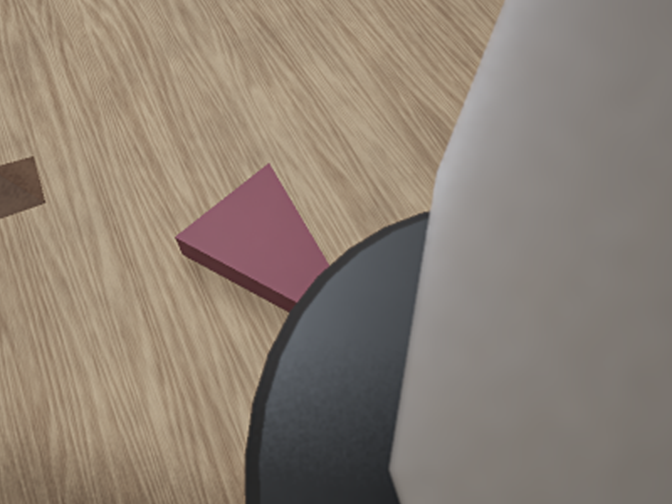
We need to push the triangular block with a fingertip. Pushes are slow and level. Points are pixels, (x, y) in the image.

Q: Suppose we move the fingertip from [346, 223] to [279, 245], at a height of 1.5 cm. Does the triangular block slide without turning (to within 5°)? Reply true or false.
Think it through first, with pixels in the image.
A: In the image, it goes mostly left.
The center of mass is at [270, 251].
The push's line passes through the center of mass.
Pushing left, through the center of mass, slides it with almost no turn.
Answer: true
